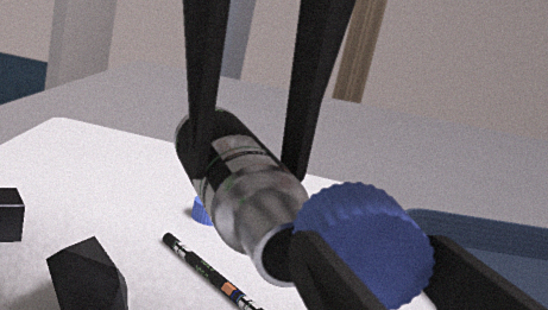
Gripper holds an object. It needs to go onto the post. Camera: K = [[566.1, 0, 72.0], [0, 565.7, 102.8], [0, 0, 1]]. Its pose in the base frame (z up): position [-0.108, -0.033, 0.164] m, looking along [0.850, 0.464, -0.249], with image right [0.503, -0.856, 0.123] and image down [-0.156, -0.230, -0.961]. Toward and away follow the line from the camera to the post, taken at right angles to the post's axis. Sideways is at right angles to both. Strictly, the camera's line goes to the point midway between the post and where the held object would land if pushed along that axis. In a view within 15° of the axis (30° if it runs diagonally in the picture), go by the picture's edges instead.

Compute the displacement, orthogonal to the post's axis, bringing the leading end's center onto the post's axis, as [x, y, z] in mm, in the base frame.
[-4.6, 8.0, -8.3]
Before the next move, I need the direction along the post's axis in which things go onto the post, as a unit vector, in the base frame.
[0.85, 0.52, 0.02]
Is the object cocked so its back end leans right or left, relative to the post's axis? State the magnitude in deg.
Left, 8°
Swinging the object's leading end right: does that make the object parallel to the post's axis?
No
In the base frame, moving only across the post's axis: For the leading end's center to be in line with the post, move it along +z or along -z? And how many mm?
-z, 8 mm
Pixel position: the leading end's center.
(348, 229)
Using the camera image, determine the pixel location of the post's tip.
(292, 255)
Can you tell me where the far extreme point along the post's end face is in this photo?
(314, 280)
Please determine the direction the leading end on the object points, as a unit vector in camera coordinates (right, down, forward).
[0.14, -0.29, 0.95]
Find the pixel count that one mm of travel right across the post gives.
4.7
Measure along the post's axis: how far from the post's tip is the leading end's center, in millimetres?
2 mm
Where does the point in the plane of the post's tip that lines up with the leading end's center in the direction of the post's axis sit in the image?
(343, 225)
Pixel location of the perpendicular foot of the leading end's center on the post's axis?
(296, 259)
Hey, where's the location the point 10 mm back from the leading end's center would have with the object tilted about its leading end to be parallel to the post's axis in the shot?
(372, 254)
